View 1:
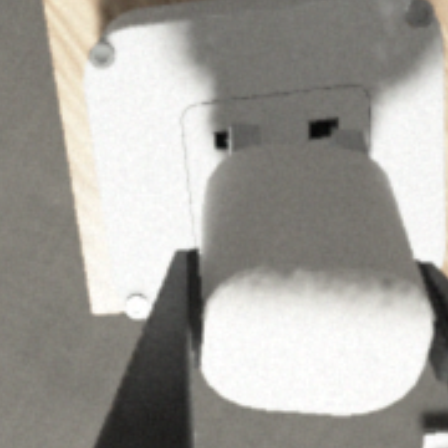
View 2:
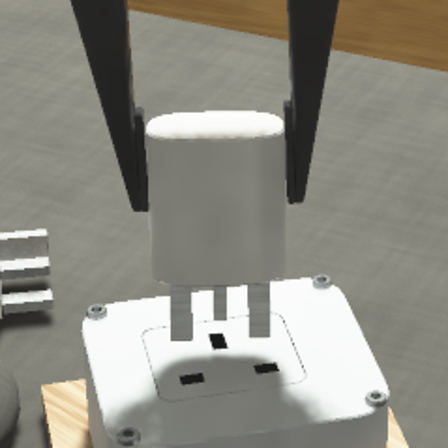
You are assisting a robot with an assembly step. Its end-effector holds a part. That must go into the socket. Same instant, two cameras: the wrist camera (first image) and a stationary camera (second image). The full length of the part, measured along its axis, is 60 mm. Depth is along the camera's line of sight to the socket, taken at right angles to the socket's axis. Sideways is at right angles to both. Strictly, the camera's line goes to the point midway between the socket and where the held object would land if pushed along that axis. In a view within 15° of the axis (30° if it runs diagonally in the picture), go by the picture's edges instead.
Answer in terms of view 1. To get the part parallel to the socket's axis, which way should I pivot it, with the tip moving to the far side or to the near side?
far side
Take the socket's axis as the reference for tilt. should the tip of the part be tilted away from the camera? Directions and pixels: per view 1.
yes
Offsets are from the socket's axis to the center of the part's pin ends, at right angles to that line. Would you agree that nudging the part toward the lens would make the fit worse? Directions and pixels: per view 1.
Yes
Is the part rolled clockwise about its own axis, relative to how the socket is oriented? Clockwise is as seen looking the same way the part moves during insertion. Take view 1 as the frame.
yes
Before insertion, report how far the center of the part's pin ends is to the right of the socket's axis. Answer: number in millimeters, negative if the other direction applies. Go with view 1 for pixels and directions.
+2
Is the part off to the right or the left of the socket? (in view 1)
It's off to the right.
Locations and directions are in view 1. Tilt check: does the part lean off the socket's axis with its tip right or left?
right
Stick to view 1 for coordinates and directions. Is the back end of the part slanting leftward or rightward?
It slants leftward.
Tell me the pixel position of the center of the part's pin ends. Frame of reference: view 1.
(288, 172)
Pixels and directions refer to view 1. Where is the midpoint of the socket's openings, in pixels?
(278, 173)
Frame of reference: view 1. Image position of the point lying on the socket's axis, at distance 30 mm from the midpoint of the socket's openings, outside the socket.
(291, 212)
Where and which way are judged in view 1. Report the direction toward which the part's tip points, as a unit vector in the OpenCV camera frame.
[0.09, -0.58, 0.81]
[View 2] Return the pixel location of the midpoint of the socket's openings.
(223, 355)
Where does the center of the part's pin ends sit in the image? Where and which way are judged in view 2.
(220, 326)
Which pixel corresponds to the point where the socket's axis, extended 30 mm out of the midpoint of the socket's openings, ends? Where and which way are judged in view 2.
(221, 269)
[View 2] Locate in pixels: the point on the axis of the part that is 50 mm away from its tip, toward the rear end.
(216, 160)
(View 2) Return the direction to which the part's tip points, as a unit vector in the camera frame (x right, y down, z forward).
[-0.01, 0.96, 0.27]
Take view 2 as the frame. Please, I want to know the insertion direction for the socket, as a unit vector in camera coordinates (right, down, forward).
[-0.04, 0.87, 0.49]
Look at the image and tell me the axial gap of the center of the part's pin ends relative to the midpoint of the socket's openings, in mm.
13 mm
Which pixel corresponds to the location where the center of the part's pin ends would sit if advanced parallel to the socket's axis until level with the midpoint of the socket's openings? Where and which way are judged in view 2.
(221, 363)
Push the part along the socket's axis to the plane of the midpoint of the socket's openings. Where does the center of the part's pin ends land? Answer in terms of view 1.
(283, 156)
